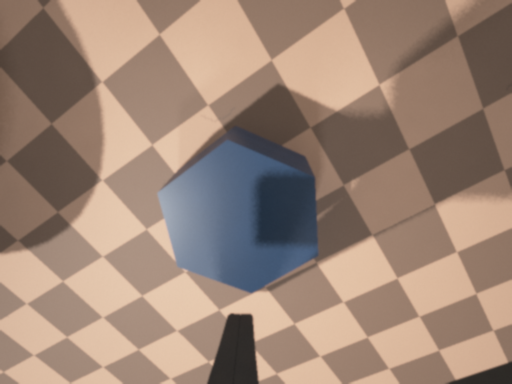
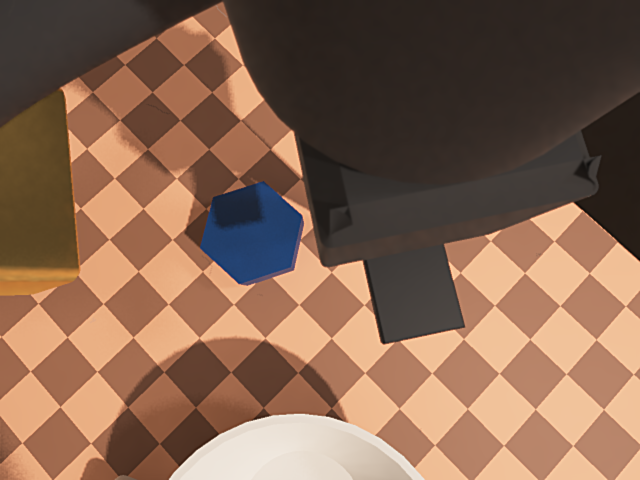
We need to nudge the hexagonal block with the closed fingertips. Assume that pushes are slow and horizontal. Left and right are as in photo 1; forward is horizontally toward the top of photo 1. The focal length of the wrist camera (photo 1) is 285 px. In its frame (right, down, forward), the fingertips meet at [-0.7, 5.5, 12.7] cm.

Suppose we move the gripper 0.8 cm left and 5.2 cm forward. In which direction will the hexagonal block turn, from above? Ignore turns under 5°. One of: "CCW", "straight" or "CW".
CW

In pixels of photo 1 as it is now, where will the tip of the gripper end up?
[215, 211]

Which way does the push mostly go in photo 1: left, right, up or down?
up
